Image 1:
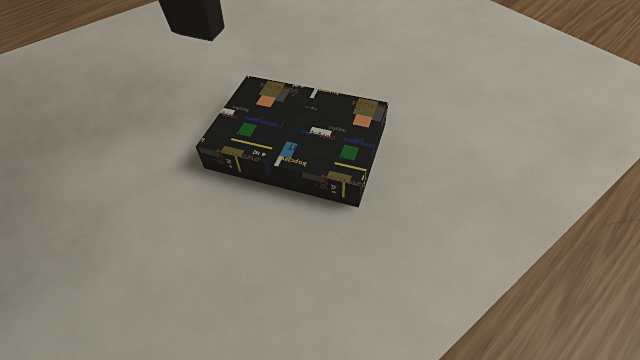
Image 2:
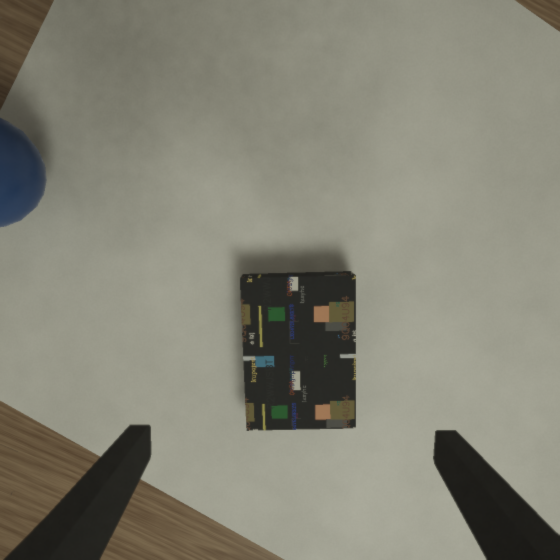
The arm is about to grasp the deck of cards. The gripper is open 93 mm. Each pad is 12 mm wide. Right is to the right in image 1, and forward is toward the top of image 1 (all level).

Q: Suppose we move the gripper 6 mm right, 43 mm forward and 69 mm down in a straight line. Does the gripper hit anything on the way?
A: No.
